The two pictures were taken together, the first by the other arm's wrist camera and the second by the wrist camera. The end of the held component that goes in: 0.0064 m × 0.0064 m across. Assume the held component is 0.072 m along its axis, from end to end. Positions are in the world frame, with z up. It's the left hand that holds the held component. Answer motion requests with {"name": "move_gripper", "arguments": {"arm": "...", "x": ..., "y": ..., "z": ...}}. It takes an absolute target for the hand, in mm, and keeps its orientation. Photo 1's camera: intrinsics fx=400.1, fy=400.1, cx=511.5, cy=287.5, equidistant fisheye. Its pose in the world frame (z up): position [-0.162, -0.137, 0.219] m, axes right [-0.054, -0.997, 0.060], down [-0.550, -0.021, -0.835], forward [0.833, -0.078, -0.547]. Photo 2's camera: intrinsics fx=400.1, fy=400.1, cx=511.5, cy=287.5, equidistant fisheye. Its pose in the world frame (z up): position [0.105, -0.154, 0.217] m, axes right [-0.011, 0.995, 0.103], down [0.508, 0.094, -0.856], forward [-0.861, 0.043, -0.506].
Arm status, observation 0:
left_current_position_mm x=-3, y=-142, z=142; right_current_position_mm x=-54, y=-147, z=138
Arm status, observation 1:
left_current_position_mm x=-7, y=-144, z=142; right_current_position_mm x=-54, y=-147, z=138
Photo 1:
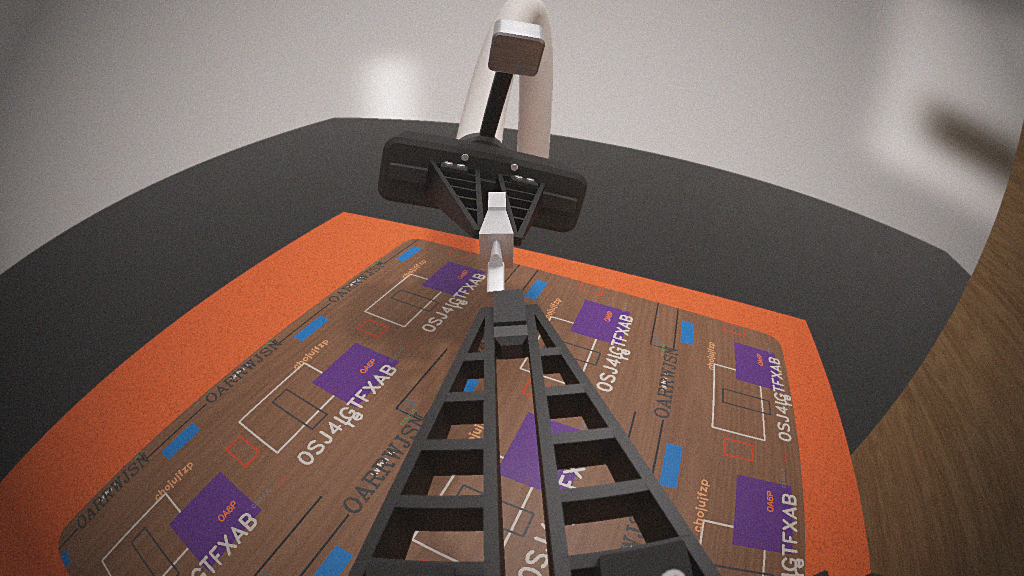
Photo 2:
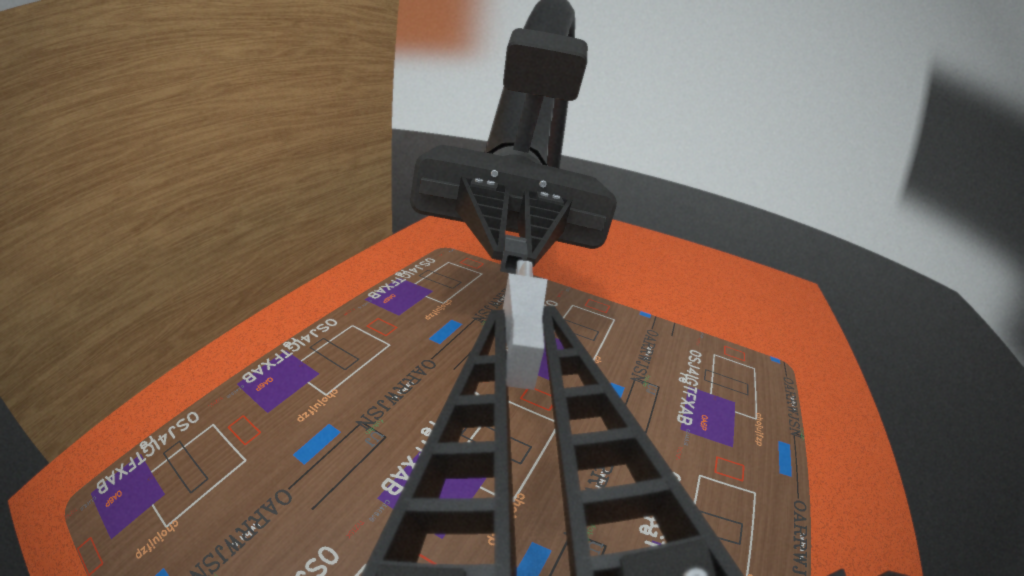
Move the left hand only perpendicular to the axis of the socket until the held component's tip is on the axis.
{"name": "move_gripper", "arguments": {"arm": "left", "x": -7, "y": -148, "z": 143}}
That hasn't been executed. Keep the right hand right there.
{"name": "move_gripper", "arguments": {"arm": "right", "x": -54, "y": -147, "z": 138}}
